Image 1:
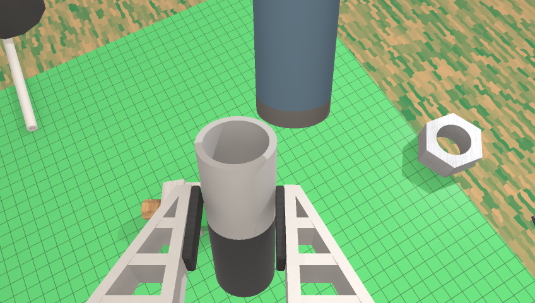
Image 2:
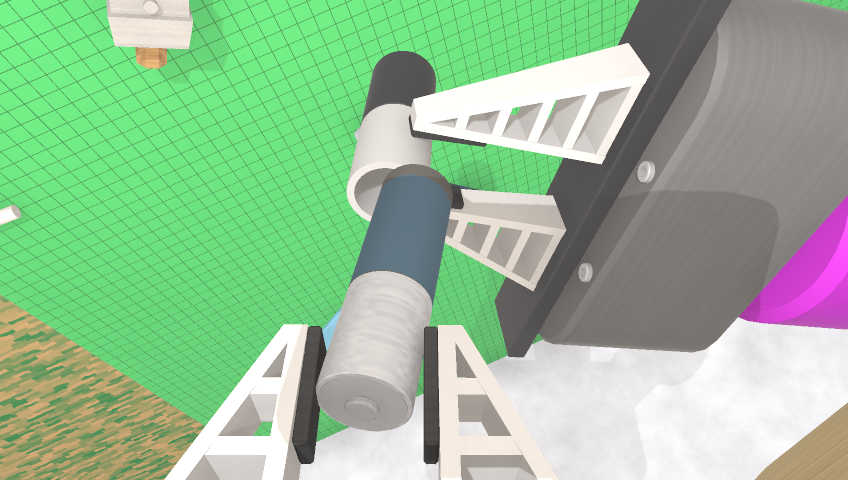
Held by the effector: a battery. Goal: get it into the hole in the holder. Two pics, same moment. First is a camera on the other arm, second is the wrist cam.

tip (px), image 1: (292, 109)
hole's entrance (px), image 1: (236, 140)
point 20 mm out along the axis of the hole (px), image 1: (230, 61)
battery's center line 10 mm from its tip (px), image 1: (294, 61)
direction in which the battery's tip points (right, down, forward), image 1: [0.01, 0.81, 0.59]
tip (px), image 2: (417, 192)
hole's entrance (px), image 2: (387, 195)
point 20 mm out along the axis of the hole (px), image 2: (378, 256)
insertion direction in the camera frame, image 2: [0.05, -0.67, 0.74]
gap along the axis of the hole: 0.0121 m
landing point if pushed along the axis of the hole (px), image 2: (420, 157)
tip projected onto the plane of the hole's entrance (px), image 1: (290, 155)
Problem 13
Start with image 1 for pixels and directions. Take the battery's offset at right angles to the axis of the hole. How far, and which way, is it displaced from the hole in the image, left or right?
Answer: 12.0 mm right
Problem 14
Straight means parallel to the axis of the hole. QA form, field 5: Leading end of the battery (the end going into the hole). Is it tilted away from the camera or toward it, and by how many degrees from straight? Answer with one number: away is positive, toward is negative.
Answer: -6°
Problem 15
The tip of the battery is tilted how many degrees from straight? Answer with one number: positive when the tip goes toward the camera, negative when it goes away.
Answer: +6°
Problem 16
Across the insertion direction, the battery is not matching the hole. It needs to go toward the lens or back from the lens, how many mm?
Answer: Back from the lens, 5.1 mm.
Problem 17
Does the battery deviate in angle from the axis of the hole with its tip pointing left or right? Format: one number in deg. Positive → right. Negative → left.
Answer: 1
